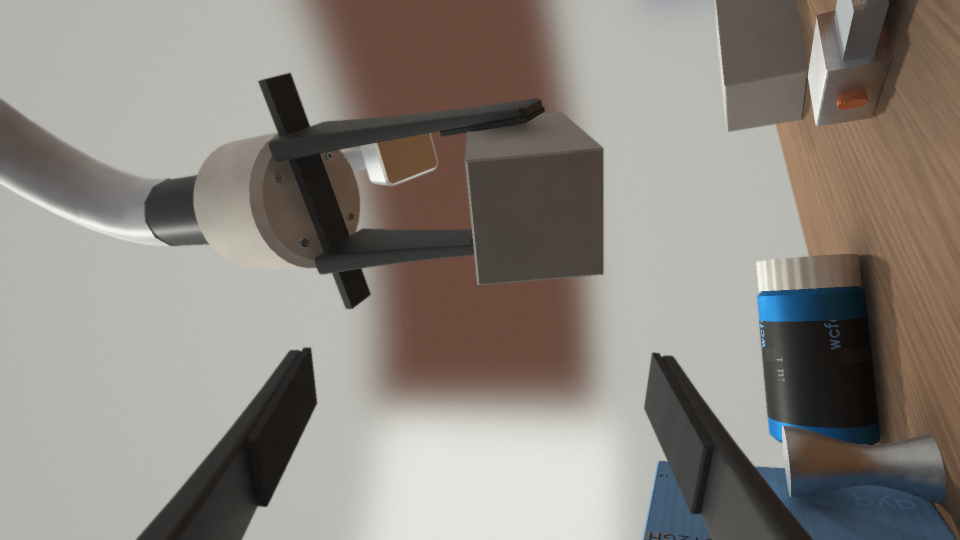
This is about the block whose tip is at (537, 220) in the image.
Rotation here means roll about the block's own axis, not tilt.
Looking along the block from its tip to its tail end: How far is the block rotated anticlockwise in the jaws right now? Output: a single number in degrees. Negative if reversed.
-9
